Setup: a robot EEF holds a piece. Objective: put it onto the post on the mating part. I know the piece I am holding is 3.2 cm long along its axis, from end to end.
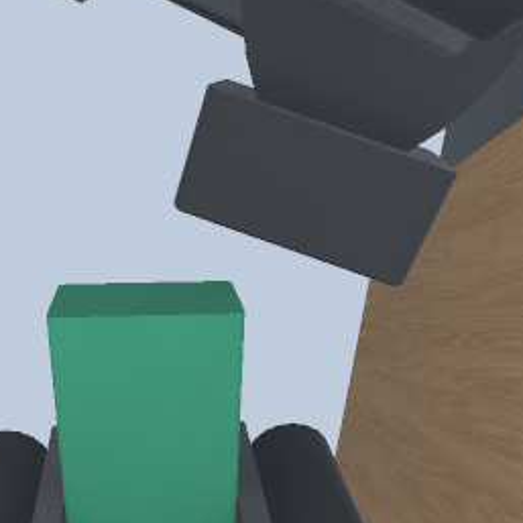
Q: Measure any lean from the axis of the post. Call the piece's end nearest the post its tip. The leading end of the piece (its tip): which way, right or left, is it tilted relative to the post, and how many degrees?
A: Left, 17°
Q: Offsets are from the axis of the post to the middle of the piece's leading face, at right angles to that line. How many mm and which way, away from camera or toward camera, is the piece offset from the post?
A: 11 mm away from the camera.
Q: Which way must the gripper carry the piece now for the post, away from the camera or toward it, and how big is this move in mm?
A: Toward the camera, 11 mm.
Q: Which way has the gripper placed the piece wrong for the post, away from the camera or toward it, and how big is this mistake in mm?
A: Away from the camera, 11 mm.
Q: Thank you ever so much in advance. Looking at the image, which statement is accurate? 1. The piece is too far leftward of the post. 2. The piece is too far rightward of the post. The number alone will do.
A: 2
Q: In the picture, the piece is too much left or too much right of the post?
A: Too much right
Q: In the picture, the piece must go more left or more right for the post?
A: More left
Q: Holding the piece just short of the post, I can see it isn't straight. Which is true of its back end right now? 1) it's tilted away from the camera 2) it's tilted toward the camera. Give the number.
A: 2
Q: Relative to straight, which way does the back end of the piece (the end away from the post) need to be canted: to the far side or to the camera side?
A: Far side
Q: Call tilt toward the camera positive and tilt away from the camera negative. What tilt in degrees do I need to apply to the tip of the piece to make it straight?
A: +4°
